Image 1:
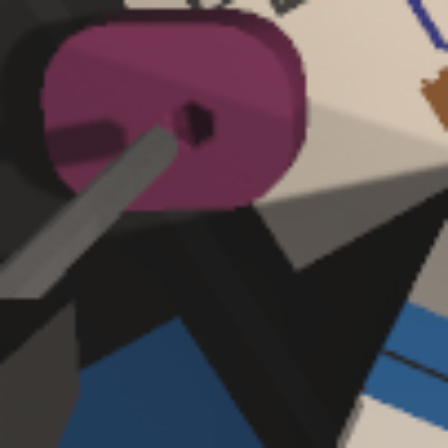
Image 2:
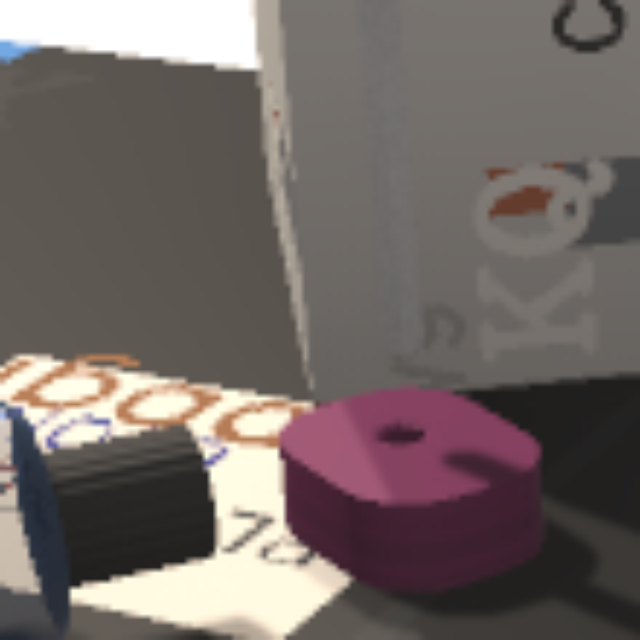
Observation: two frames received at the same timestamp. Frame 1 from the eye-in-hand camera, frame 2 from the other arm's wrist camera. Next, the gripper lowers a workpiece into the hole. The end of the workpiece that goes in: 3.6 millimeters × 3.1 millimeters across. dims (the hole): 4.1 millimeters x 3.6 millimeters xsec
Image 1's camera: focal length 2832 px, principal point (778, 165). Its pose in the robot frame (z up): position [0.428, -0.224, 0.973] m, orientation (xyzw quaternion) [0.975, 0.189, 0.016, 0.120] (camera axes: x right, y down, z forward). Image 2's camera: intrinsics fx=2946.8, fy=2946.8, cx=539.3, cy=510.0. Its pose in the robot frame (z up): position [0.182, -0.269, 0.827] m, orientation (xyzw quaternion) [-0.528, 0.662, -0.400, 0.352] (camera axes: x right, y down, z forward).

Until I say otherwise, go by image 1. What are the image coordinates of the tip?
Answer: (158, 145)
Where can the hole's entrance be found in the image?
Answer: (190, 125)
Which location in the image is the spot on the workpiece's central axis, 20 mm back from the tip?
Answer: (100, 202)
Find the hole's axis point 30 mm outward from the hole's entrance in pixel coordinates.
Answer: (107, 212)
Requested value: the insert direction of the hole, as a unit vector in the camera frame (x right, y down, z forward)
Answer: [0.01, -0.24, 0.97]
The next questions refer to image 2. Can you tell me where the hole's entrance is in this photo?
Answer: (402, 433)
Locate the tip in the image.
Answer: (403, 350)
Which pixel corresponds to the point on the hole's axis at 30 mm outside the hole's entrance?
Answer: (377, 72)
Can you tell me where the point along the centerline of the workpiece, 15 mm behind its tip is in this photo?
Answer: (390, 169)
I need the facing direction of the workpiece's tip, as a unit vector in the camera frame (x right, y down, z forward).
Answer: [0.05, 0.90, 0.44]
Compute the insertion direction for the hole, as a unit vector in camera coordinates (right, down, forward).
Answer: [0.04, 0.90, 0.43]
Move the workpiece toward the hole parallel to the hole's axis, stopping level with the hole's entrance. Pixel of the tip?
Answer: (409, 437)
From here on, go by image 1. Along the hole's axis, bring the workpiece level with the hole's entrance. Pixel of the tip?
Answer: (178, 125)
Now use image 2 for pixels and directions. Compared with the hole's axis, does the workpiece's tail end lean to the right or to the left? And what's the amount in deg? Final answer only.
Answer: 0°
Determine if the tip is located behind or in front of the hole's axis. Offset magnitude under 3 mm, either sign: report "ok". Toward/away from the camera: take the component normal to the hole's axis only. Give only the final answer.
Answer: ok
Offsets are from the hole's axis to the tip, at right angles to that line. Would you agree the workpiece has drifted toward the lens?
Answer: Yes
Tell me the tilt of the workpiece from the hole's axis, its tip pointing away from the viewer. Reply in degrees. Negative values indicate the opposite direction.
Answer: 0
